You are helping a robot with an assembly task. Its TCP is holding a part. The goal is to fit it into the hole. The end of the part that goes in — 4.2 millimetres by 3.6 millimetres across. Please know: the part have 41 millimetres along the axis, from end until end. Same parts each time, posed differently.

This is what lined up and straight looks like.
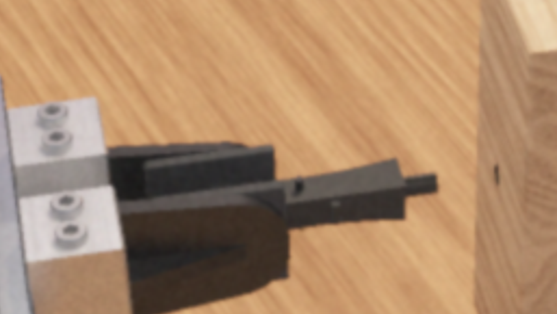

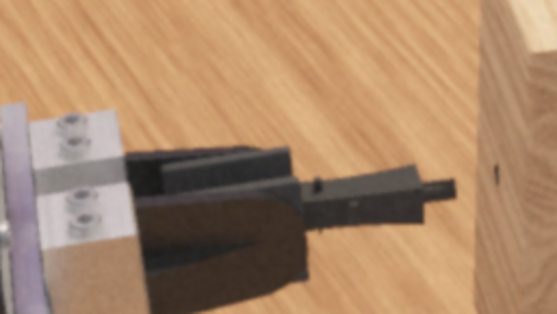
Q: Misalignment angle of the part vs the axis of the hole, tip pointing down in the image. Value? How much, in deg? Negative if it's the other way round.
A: 1.8

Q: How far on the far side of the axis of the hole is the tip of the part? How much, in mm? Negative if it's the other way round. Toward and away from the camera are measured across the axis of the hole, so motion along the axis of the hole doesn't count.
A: 1.2

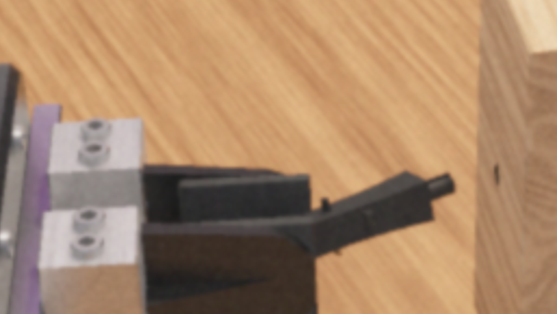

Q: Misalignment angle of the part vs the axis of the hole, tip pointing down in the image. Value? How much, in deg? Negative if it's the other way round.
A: -10.7

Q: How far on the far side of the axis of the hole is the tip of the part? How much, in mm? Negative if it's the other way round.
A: 3.0

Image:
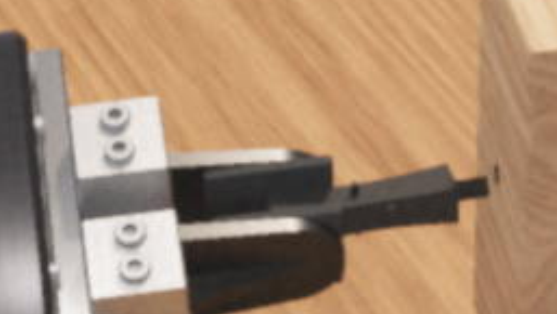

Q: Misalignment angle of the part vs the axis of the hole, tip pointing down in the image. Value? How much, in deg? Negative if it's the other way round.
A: -1.2

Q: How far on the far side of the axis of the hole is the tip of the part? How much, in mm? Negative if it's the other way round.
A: 9.4

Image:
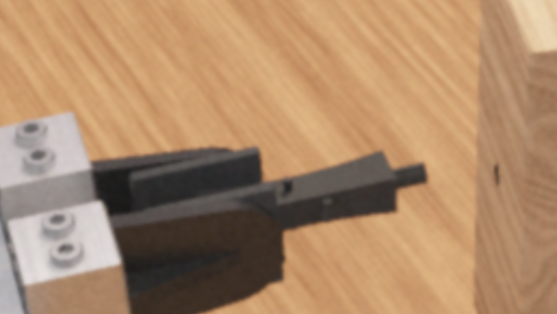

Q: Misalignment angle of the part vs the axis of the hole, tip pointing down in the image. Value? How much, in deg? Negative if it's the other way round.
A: -4.4

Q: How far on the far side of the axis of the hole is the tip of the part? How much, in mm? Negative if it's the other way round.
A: -4.8

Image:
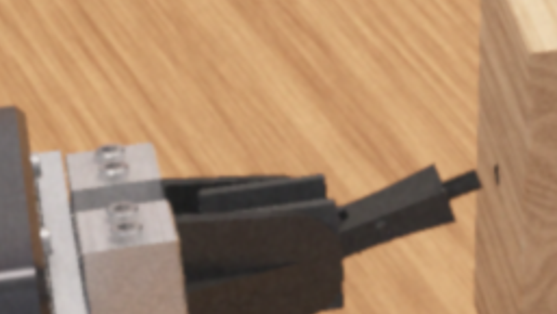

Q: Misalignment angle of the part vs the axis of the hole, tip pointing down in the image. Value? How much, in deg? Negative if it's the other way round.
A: -13.3

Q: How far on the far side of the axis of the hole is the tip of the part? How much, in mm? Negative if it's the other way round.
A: -1.1

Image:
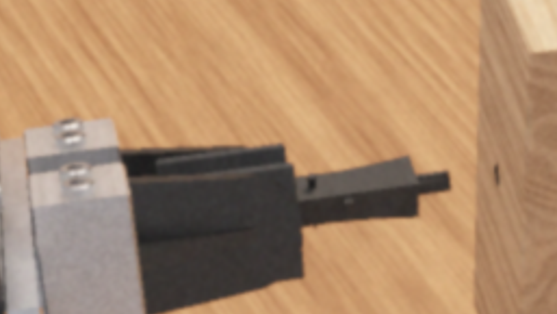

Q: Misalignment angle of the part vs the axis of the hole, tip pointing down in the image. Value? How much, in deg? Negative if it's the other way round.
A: 0.2

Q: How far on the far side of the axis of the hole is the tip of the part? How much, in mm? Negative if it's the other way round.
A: 0.0

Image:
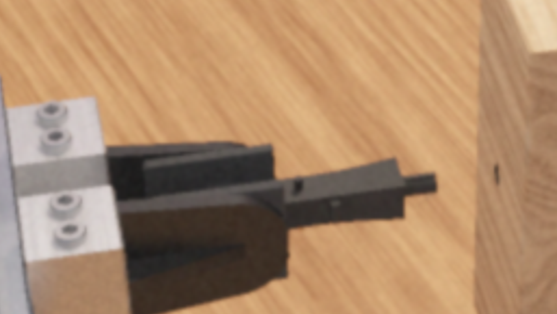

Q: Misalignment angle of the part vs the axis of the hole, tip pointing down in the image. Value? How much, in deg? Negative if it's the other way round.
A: 0.0

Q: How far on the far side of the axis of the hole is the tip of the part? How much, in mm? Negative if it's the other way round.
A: -0.1
